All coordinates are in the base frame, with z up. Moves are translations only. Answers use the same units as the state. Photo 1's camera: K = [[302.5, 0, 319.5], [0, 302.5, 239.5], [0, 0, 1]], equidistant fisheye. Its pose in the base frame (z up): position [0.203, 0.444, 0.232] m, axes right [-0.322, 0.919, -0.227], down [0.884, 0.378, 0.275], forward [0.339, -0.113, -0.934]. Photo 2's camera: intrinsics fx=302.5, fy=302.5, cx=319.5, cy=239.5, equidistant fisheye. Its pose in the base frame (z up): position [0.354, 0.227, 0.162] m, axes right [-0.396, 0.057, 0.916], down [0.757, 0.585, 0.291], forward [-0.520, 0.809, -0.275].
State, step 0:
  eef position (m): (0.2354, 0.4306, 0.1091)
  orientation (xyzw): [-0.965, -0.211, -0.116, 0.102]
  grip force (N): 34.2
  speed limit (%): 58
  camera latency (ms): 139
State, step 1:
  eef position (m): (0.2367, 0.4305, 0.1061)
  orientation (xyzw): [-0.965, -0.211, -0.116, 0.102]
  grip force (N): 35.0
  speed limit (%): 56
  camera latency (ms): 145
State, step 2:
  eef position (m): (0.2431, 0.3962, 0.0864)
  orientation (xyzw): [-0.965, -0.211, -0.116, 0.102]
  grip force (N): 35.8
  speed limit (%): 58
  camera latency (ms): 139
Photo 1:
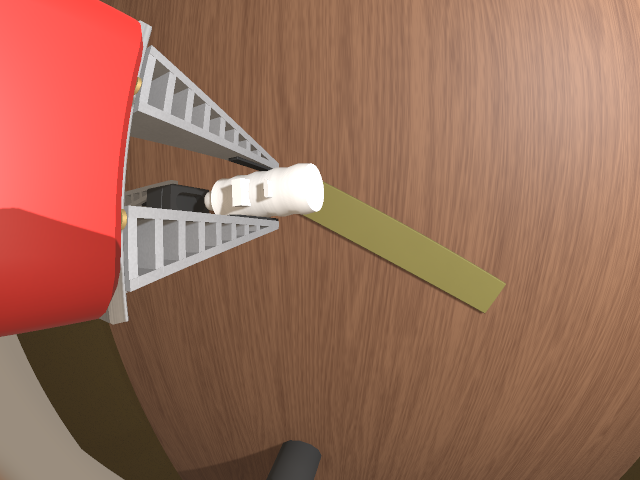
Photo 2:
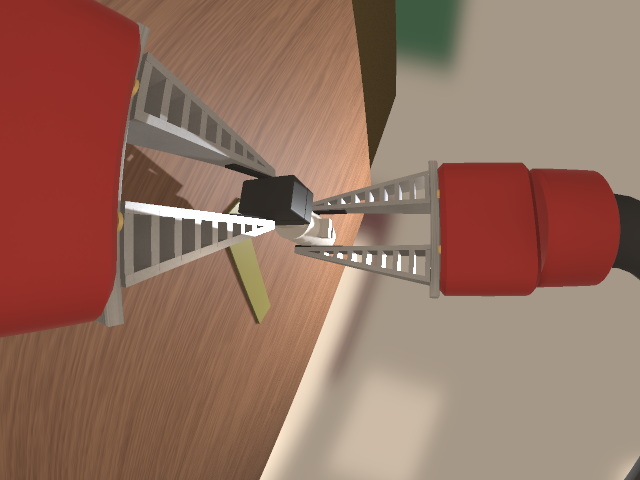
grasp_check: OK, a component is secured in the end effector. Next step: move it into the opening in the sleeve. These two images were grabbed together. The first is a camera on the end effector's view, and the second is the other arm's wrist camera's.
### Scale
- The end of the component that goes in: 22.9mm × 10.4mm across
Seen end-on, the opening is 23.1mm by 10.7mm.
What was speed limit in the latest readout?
58%
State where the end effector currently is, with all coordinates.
(0.2431, 0.3962, 0.0864)
